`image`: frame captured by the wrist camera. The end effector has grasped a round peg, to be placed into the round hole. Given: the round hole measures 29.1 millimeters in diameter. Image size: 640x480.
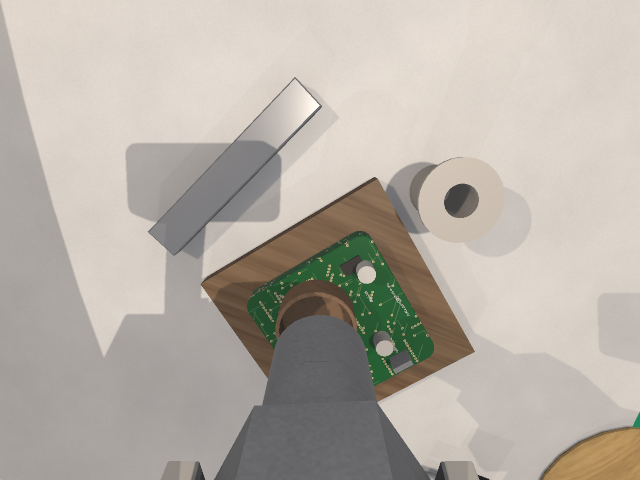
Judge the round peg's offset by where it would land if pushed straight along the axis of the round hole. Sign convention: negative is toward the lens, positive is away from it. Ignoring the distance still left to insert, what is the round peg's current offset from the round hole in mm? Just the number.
-7.2
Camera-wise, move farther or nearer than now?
Farther
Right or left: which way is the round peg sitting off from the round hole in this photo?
right
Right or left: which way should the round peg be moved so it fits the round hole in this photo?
left
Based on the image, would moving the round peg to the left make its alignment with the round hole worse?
No
